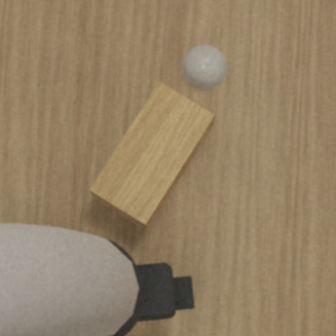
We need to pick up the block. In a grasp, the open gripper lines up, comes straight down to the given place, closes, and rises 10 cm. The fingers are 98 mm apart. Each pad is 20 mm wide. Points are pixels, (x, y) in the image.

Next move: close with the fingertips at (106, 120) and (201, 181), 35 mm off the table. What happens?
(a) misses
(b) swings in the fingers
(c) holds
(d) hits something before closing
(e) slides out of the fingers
c
